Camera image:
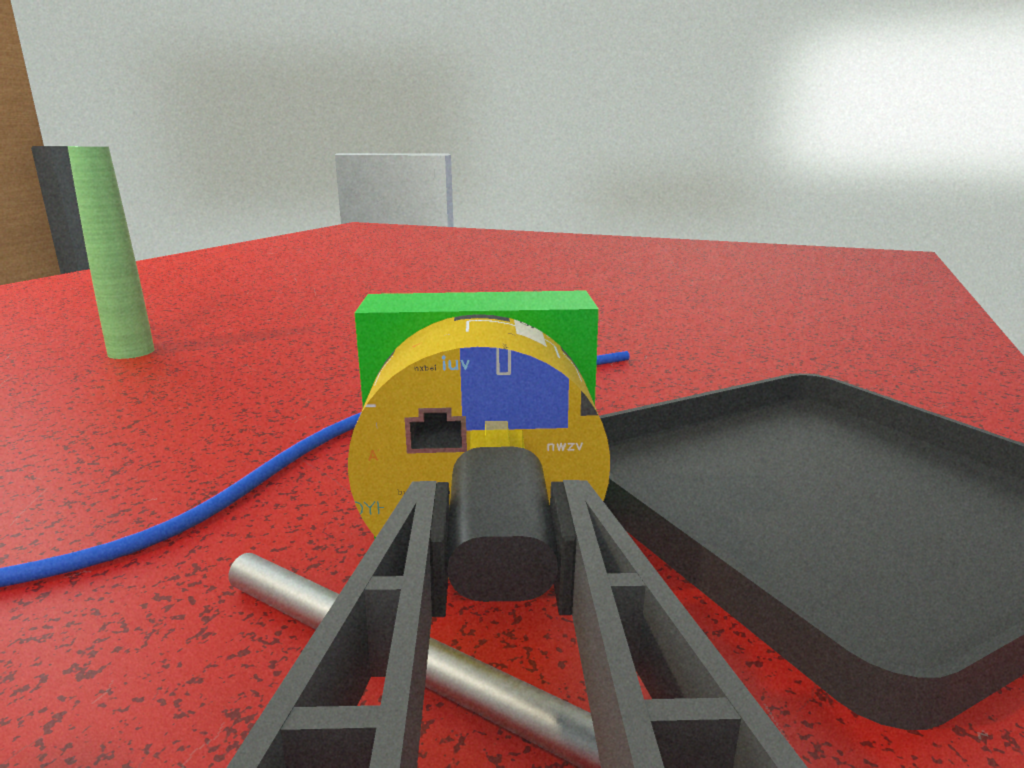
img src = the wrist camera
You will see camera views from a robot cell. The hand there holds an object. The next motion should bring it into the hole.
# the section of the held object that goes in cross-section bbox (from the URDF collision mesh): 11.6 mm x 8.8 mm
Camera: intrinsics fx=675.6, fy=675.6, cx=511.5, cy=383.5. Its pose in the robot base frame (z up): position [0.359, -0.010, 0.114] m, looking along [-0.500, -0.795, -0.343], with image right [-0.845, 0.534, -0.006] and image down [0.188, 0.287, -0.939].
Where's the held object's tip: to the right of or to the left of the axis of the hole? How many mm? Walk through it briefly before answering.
Tip at [496, 443], hole at [436, 434]
Gap along the axis ≈ 7.5 mm
Pushed straight in, it lands at [495, 429]
Its miss has a component of 59.0 px right
Scale that way ≈ 4.25 px/mm
Offset = 59.0 / 4.25 = 13.9 mm
Final answer: right, 13.9 mm

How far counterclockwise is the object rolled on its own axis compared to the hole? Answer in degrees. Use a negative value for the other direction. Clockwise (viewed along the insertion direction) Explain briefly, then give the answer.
Across its tip, its midline runs from [470, 443] to [521, 443]
Matched to the hole, that would run from [470, 443] to [521, 442]
So it's rolled about 1° clockwise
Final answer: -1

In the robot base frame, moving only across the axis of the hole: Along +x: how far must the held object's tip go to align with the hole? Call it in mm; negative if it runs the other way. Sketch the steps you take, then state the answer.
Move right ≈ -13.9 mm, along [-0.87, 0.49, -0.07]
Move to the far side ≈ 2.0 mm, along [0.06, -0.04, -1.00]
x: -13.9 × -0.87 + 2.0 × 0.06 = 12.2 mm
Final answer: 12.2

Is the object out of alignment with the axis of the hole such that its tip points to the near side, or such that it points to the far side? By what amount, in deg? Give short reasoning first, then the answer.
If it were straight, the object would be seen about 25° from end-on
It's seen about 25° from end-on
Its back end leans 25 - 25 = 0°
Final answer: 0 degrees

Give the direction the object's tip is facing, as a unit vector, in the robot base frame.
[-0.50, -0.87, 0.00]

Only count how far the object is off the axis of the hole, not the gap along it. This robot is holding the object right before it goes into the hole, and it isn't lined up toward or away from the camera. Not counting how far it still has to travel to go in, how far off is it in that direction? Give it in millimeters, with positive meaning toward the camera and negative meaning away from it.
+2.0 mm

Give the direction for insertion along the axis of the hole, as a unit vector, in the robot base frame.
[-0.50, -0.87, 0.00]

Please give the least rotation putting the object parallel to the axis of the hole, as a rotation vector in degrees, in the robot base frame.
[0, 0, 0]
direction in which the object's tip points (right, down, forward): [-0.04, -0.34, 0.94]
